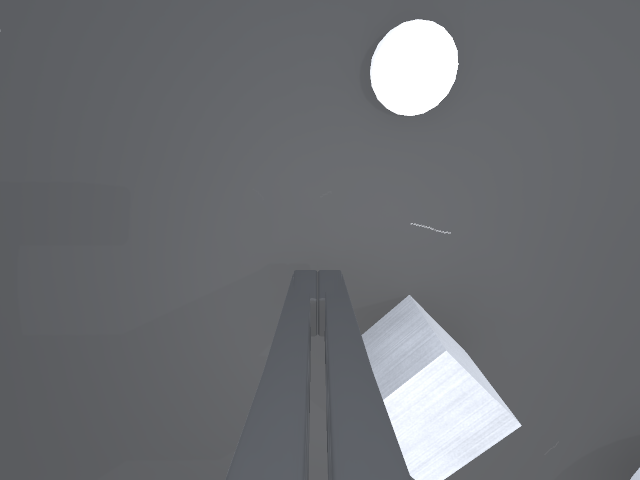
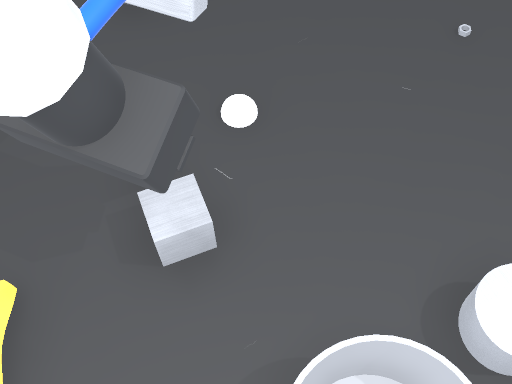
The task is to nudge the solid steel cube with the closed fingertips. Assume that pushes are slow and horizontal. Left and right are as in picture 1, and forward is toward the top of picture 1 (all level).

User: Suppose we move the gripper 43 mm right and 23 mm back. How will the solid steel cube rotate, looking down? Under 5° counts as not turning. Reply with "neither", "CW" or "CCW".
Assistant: CW

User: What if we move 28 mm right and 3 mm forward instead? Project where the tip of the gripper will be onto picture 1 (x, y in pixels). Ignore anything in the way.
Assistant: (391, 280)

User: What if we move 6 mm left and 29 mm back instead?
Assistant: (303, 355)

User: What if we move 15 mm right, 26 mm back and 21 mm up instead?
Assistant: (361, 383)
